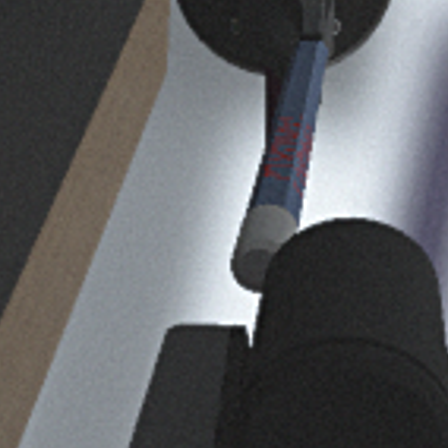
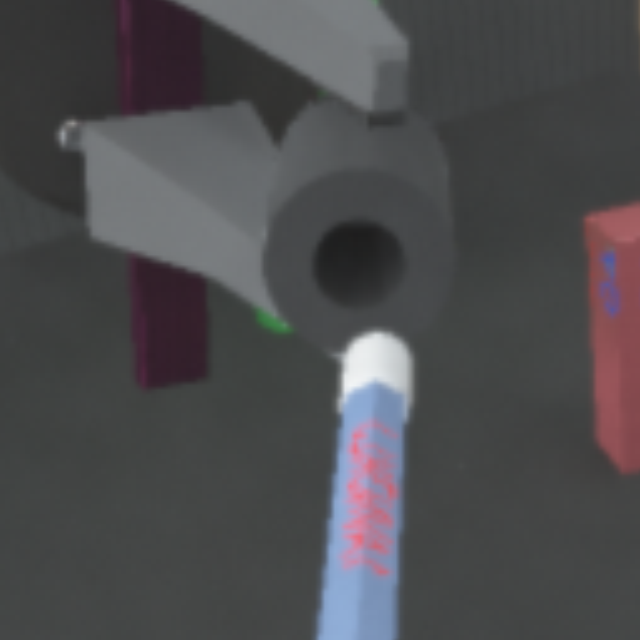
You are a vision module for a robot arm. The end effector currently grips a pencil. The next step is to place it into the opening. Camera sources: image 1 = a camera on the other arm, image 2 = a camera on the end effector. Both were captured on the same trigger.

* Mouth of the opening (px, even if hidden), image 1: (350, 296)
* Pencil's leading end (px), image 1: (260, 270)
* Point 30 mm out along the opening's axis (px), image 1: (354, 194)
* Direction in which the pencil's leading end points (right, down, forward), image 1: [-0.03, 0.34, -0.94]
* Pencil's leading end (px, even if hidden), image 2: (378, 360)
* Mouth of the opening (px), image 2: (358, 265)
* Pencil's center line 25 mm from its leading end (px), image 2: (370, 465)
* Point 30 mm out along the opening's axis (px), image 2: (356, 387)
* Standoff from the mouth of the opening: 1 mm
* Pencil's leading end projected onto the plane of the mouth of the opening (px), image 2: (378, 357)
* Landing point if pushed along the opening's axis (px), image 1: (259, 273)
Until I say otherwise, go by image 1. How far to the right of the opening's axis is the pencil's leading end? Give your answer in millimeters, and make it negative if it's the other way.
-12
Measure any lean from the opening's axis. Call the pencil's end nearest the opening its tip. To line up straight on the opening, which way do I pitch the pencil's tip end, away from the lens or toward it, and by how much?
Away from the lens, 2°
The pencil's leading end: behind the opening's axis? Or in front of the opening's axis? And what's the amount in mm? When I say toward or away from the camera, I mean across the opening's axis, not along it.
In front, 2 mm
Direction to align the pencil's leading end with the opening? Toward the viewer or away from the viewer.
Away
